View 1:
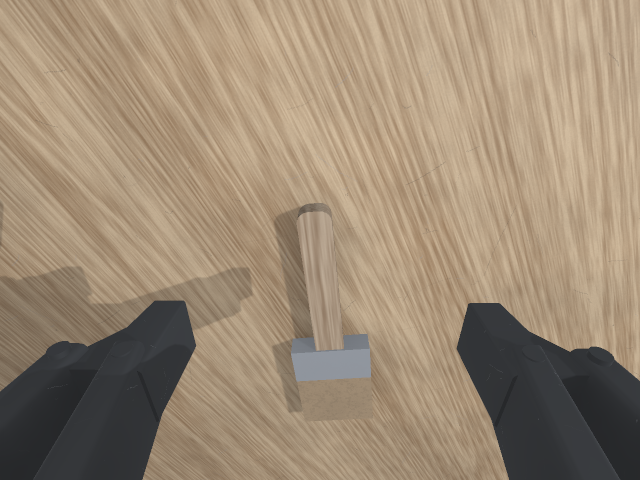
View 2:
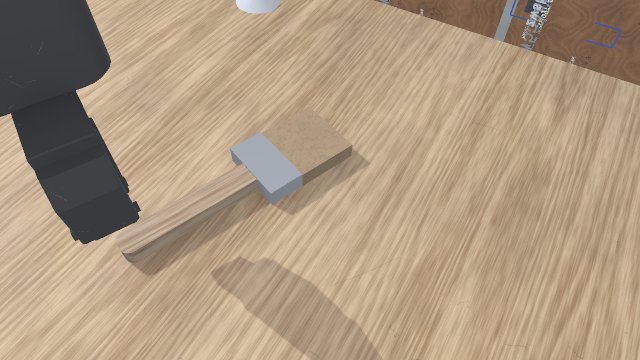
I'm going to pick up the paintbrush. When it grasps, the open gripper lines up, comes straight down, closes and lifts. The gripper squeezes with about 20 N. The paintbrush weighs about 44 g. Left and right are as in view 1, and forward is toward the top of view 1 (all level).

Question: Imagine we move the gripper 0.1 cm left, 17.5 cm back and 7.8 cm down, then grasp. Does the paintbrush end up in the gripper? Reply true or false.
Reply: false

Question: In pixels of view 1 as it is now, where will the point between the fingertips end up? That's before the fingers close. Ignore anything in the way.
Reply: (323, 427)

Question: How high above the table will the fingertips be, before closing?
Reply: 0.6 cm
